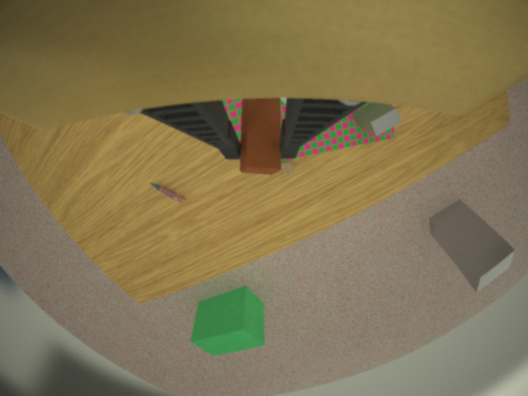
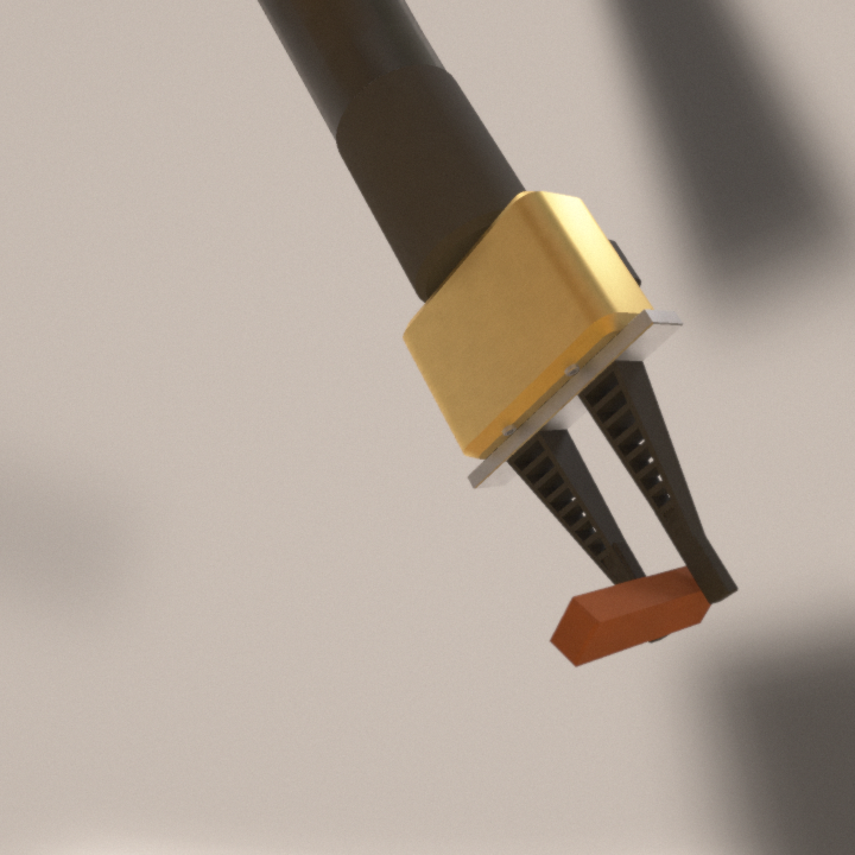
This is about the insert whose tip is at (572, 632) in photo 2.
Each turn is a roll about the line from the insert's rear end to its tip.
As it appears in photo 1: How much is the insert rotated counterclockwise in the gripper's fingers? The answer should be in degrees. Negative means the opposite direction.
-22
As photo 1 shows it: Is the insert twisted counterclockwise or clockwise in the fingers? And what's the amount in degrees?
22 deg clockwise
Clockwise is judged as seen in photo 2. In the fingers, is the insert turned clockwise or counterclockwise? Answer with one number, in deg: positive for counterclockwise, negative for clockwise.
22
